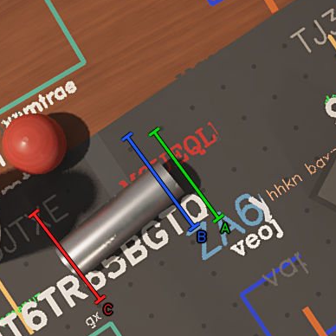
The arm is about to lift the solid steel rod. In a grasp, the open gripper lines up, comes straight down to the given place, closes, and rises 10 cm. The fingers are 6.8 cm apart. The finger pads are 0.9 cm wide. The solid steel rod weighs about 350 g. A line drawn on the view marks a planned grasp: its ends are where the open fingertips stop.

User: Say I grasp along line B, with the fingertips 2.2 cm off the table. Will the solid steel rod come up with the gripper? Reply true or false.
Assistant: false
